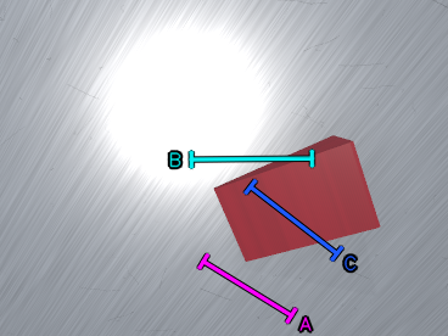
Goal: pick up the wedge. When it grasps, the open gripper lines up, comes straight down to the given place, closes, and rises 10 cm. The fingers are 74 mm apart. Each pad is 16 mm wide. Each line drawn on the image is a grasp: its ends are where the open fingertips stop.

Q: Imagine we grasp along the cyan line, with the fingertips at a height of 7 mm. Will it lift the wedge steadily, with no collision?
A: No
